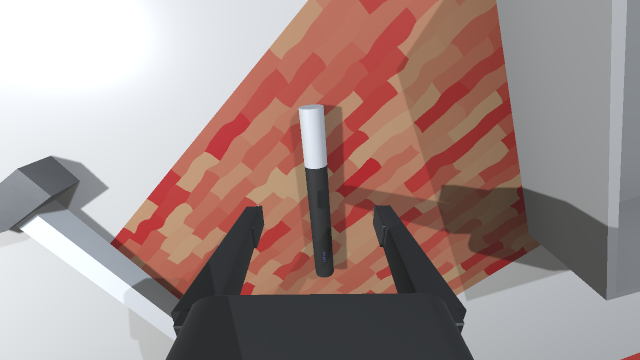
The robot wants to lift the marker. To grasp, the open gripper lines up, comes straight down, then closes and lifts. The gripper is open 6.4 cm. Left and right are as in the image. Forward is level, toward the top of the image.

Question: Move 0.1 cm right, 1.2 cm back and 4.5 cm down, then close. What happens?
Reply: It's held firmly, and lifts cleanly.

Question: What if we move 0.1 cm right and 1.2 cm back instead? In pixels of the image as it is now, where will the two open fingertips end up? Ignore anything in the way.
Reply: (267, 232) and (374, 231)

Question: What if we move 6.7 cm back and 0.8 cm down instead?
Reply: (273, 287) and (363, 286)

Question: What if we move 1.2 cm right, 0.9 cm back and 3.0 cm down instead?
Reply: (289, 202) and (381, 201)
